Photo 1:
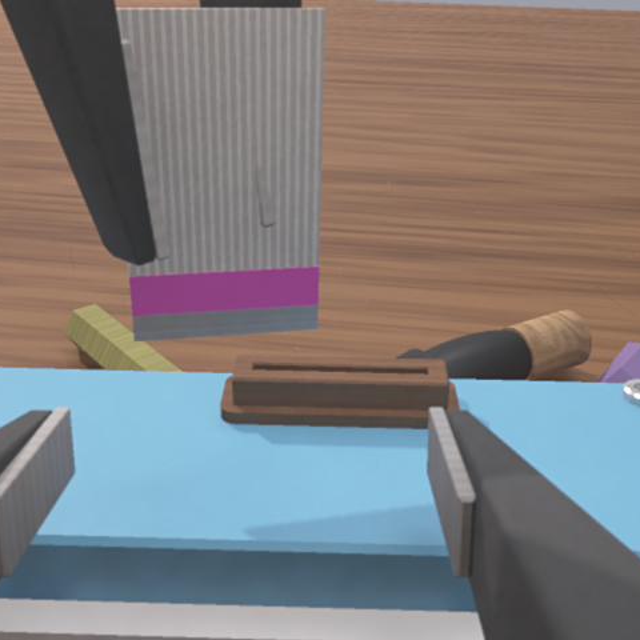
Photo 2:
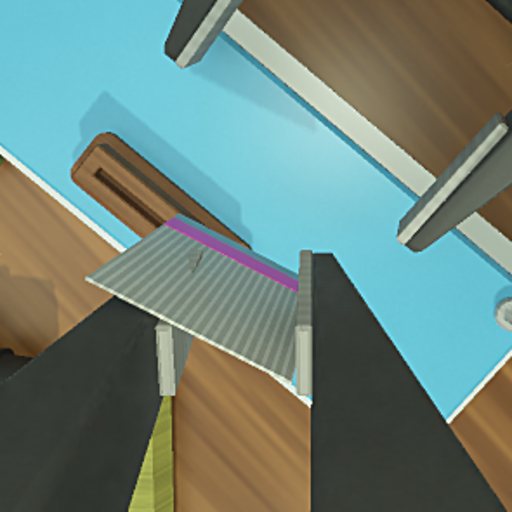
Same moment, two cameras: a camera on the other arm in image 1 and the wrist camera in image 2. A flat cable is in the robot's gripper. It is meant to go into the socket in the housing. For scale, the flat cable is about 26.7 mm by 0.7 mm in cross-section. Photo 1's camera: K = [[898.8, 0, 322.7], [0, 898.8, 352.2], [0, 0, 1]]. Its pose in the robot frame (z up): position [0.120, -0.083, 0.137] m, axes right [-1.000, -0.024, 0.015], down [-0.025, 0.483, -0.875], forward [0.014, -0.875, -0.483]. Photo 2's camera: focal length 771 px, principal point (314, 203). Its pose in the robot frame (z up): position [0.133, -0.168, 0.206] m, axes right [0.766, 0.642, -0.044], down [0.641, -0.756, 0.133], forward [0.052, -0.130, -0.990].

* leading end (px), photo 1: (227, 334)
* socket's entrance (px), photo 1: (340, 368)
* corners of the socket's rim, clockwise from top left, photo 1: (254, 362), (428, 367), (429, 373), (252, 369)
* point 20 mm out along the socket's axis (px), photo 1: (344, 252)
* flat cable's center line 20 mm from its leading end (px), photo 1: (224, 201)
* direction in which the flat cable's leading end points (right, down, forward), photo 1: [-0.02, 0.89, 0.46]
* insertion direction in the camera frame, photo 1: [-0.02, 0.88, 0.48]
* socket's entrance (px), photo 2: (154, 219)
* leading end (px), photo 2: (247, 250)
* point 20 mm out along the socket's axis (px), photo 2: (123, 238)
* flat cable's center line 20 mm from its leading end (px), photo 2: (226, 278)
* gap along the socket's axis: 10 mm
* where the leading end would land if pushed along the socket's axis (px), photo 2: (254, 239)
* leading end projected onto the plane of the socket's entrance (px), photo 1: (230, 395)

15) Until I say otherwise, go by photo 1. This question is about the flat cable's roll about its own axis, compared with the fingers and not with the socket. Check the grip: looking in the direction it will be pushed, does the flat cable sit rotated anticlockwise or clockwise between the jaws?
It sits rotated clockwise between the jaws.

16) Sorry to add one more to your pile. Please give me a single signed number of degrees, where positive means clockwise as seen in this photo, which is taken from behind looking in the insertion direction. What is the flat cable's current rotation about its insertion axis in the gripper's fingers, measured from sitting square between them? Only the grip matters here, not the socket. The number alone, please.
27

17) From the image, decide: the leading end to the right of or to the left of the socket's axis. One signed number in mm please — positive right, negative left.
-17

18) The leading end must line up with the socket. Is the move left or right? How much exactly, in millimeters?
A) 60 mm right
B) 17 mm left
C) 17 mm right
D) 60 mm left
C

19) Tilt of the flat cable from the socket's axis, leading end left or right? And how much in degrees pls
1° left

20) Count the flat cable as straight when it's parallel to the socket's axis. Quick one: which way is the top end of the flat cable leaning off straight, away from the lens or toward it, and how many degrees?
Away from the lens, 2°

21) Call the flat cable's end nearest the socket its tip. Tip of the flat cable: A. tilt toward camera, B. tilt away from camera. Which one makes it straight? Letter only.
B

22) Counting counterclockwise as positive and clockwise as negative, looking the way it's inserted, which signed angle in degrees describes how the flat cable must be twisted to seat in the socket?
-13°

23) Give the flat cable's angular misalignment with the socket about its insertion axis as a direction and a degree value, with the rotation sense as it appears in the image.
anticlockwise 13 deg

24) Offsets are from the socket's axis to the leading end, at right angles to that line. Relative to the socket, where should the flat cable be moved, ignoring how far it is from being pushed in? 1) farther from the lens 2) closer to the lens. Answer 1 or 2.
1

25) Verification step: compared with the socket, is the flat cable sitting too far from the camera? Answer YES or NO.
NO

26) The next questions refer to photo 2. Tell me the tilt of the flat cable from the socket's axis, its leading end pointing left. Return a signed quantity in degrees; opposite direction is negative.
-1

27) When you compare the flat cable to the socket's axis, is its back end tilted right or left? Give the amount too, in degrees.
1° left

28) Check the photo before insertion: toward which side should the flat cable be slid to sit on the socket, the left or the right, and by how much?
The left, 19 mm

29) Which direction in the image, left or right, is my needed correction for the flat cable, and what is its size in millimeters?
Left, 19 mm
